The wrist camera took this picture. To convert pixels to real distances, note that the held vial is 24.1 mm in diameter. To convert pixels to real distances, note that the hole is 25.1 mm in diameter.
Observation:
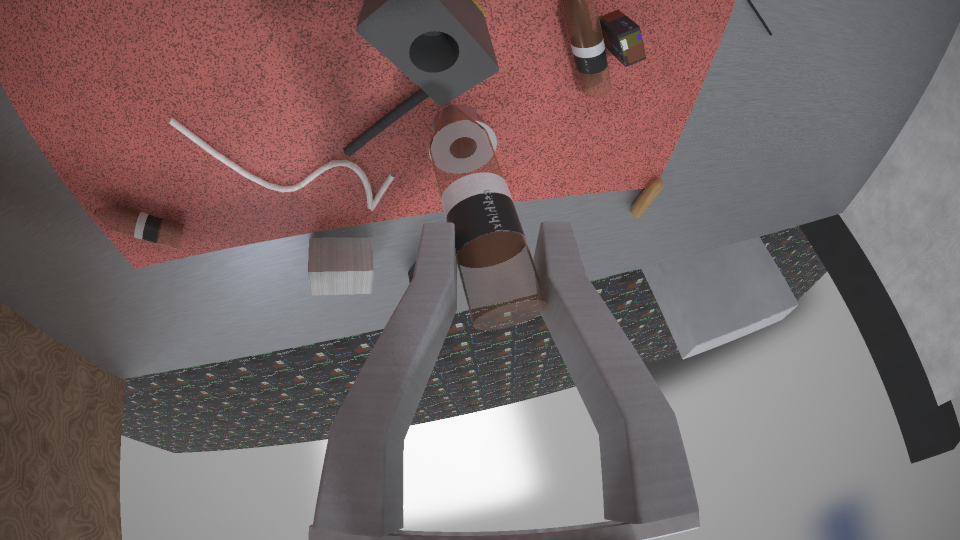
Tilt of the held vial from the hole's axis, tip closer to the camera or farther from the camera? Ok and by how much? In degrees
closer, 4 deg
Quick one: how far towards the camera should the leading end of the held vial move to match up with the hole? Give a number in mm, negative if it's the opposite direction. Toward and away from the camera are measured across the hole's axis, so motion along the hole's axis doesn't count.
+2.8
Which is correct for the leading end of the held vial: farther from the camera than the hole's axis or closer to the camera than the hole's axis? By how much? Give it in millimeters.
farther, 2.8 mm
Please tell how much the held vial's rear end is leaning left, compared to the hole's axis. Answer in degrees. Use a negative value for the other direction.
-8
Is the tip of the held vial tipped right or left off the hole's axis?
left
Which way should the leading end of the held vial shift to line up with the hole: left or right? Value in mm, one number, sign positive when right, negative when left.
-4.6
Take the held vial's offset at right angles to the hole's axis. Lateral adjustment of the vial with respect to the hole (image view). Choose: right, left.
Left
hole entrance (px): (434, 52)
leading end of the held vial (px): (448, 108)
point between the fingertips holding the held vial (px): (496, 243)
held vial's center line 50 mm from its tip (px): (476, 201)
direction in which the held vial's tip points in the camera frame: [-0.24, -0.88, 0.41]
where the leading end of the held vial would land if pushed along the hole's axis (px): (443, 56)
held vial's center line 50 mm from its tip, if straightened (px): (456, 198)
